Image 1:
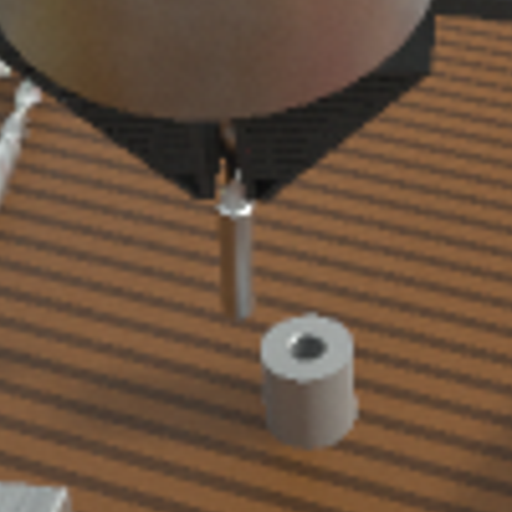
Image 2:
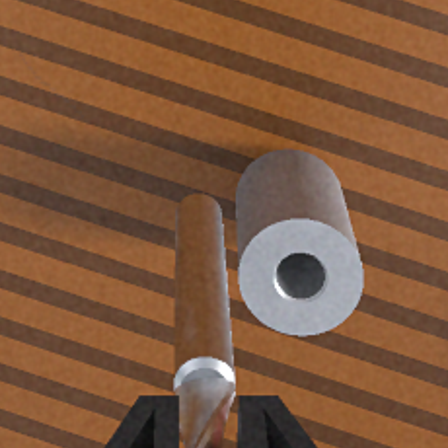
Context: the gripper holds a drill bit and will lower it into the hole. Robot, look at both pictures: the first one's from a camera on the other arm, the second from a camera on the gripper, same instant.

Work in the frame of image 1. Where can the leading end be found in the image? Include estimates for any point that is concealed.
[238, 310]
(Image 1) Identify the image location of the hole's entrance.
[307, 347]
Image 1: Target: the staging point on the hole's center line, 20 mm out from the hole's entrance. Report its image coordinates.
[303, 272]
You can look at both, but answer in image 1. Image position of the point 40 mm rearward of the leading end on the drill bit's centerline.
[233, 163]
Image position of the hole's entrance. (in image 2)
[300, 277]
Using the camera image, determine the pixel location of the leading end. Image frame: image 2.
[198, 211]
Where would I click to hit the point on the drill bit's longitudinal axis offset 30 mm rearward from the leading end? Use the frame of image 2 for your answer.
[204, 389]
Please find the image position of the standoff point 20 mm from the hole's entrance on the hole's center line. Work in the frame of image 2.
[317, 388]
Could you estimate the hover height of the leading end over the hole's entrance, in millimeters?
0.4 mm
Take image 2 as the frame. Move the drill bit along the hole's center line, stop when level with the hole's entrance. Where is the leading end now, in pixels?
[198, 210]
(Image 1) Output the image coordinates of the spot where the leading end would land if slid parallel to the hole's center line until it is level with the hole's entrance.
[238, 311]
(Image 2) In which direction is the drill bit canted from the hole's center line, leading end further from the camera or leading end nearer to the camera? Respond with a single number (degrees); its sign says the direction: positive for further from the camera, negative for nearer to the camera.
-3.4
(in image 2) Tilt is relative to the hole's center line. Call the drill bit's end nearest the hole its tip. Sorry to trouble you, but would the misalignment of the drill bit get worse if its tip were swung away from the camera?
No
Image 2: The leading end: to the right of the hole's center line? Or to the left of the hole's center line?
left
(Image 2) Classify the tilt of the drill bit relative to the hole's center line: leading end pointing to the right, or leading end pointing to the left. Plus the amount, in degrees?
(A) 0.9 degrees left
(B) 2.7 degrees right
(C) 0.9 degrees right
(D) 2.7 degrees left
D
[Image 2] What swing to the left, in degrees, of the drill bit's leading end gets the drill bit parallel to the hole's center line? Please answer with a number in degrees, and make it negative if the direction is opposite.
-2.7
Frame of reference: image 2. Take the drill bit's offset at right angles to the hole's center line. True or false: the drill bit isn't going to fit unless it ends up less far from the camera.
False
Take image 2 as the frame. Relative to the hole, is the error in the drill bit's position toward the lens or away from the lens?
Toward the lens
